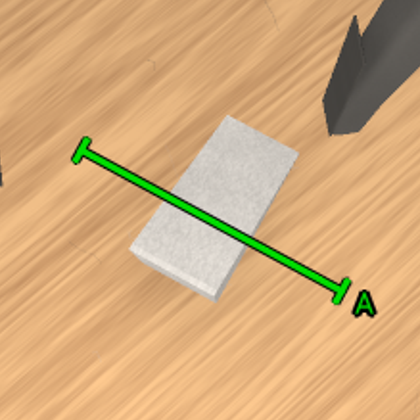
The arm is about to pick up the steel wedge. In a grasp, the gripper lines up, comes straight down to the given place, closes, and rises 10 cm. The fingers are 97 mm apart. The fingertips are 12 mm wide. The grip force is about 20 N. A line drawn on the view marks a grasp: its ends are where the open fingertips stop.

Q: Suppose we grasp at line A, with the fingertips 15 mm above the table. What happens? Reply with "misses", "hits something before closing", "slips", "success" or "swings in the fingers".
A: success
